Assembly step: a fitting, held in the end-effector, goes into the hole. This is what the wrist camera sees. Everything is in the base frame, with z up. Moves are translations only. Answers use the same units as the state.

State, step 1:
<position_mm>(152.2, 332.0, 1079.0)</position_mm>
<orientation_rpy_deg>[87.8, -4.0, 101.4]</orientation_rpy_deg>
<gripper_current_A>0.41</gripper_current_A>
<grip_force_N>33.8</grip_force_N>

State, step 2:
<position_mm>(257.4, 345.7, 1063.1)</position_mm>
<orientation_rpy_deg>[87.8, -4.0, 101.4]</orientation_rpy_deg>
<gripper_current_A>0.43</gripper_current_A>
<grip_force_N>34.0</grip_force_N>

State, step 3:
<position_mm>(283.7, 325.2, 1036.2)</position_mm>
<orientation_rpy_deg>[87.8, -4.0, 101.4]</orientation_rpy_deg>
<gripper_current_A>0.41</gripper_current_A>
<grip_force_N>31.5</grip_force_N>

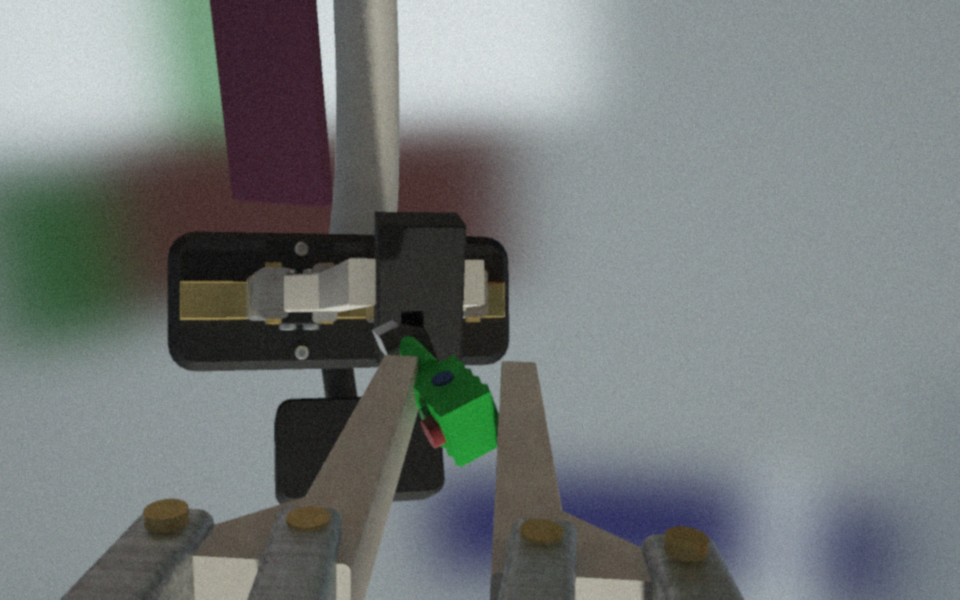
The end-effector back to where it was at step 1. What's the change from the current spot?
(-131.5, 6.8, 42.8)
